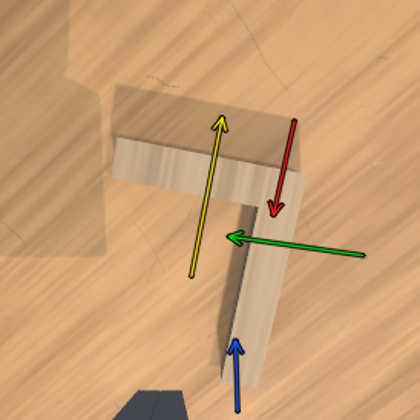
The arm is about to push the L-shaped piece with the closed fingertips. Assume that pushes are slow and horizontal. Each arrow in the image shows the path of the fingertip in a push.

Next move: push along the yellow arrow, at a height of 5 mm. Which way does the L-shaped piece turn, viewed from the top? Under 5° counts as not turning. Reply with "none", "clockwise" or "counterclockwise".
clockwise
